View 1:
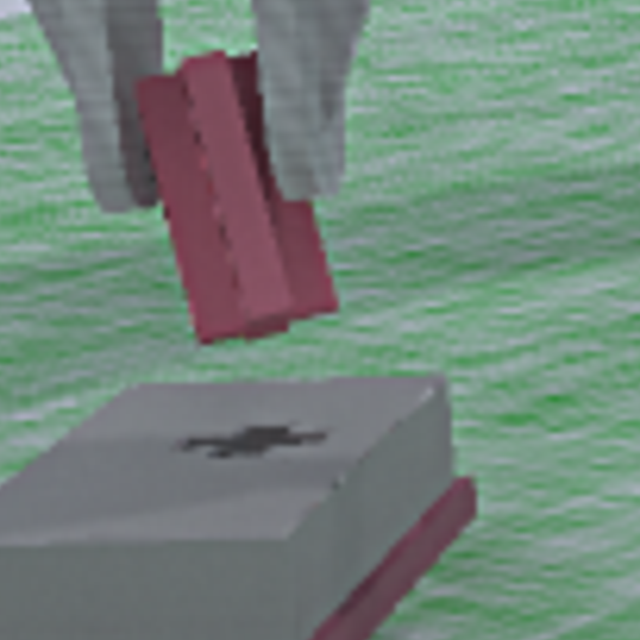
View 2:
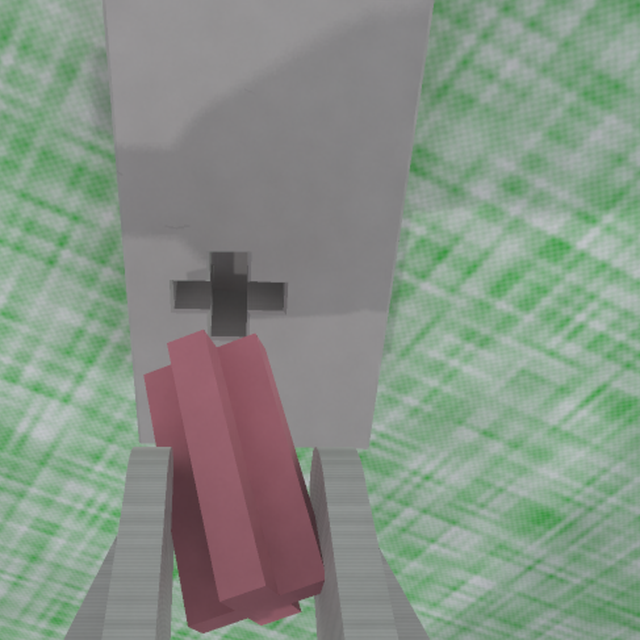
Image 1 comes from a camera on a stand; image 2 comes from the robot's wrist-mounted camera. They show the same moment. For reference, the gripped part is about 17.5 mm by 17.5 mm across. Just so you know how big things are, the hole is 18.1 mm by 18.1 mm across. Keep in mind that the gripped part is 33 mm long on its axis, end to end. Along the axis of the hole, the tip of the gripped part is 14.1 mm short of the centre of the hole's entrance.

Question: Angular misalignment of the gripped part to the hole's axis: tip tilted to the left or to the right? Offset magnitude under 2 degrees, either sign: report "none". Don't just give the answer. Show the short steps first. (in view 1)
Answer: Tip at (268, 325)
30 mm back along its center line: (206, 93)
If it were straight, that would be at (248, 84)
The difference has a component of 42.9 px to the left
At about 8.17 px/mm, that's 42.9 / 8.17 = 5.3 mm
Its back end leans asin(5.3 / 30) = 10° that way, so its tip points to the right
Final answer: right
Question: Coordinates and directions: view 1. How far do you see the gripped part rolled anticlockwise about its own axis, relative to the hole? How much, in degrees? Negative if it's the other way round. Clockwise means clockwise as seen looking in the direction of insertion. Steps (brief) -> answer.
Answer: Across its tip, its midline runs from (199, 343) to (337, 308)
Matched to the hole, that would run from (202, 346) to (334, 305)
So it's rolled about 20° anticlockwise
Final answer: 20
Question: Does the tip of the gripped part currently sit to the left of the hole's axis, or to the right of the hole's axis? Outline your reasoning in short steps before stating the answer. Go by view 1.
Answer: Tip at (268, 325), hole at (253, 439)
Gap along the axis ≈ 14.1 mm
Pushed straight in, it lands at (277, 438)
Its miss has a component of 24.7 px to the right
Scale that way ≈ 8.14 px/mm
Offset = 24.7 / 8.14 = 3.0 mm
Final answer: right
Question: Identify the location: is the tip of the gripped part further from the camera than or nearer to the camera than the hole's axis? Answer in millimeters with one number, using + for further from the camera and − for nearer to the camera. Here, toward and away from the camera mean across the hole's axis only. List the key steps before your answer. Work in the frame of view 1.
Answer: View 1: tip at (268, 325), hole at (253, 439)
View 2: tip at (205, 361), hole at (228, 297)
Let g be the gap along the axis, d the offset away from view 1's camera, and s the offset to the right in view 1
s ≈ 3.0 mm
In view 1 it looks 13.7 mm out along the axis: 0.98 g + 0.2 d = 13.7
In view 2 it looks 9.4 mm out along the axis: 0.66 g + 0.72 d + 0.21 s = 9.4
Solving: g = 14.1 mm, d = -0.8 mm
Final answer: -0.8
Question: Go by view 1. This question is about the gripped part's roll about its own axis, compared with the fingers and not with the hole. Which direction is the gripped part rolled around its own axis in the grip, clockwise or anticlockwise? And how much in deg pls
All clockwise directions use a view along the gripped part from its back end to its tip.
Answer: anticlockwise, 18 degrees
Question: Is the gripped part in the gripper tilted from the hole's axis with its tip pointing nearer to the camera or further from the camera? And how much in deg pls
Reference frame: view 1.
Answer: nearer, 19 degrees
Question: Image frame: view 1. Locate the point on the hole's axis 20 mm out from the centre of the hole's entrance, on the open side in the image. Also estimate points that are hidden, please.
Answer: (240, 279)
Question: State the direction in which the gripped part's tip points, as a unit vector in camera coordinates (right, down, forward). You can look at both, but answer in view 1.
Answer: [0.26, 0.95, -0.16]
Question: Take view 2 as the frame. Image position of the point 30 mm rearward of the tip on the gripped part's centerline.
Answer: (256, 578)
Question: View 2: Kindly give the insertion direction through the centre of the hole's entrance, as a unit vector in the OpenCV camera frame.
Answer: [0.03, -0.52, 0.85]
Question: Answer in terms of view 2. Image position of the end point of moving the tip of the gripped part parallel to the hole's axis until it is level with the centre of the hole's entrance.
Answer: (209, 297)
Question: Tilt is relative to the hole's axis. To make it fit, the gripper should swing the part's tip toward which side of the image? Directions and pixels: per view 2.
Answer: Right
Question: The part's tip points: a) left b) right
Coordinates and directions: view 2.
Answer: a
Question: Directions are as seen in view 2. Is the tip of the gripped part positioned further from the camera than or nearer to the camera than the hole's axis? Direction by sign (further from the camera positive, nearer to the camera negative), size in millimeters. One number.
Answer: 0.2
